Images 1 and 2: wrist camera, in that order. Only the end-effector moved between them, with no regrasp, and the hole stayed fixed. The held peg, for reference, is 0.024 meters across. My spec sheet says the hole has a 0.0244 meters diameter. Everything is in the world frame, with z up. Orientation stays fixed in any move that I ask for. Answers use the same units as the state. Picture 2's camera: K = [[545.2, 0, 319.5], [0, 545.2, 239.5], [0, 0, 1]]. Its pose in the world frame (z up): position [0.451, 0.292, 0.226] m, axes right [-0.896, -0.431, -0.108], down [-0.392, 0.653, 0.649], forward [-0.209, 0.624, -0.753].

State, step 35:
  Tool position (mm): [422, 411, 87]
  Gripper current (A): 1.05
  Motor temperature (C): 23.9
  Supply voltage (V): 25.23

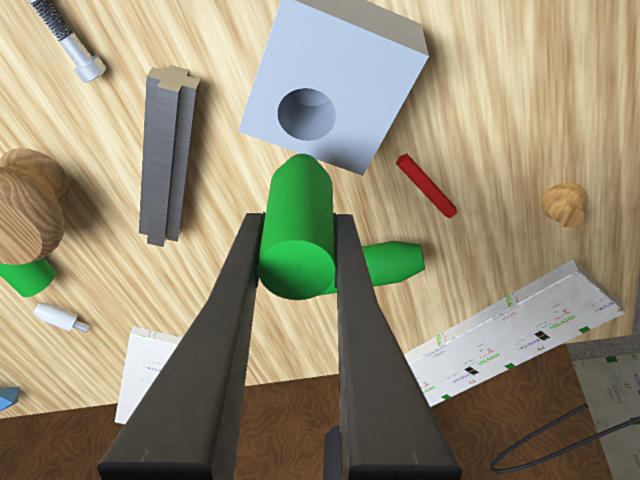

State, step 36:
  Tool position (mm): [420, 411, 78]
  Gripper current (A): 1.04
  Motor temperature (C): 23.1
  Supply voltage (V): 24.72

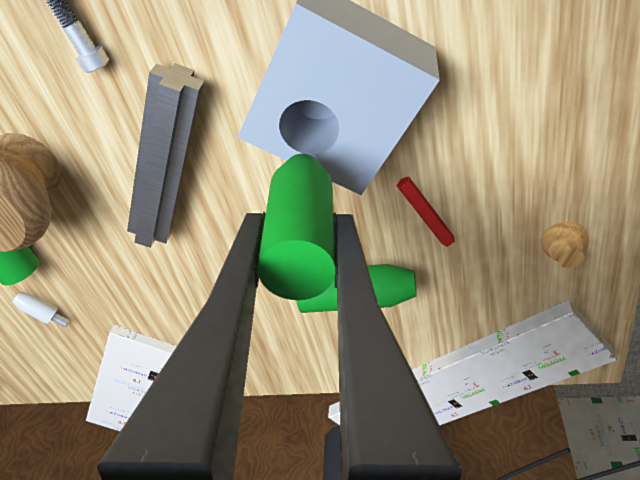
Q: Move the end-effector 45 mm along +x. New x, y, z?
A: [465, 411, 78]

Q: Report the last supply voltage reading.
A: 24.72 V

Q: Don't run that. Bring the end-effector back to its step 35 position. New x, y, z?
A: [422, 411, 87]
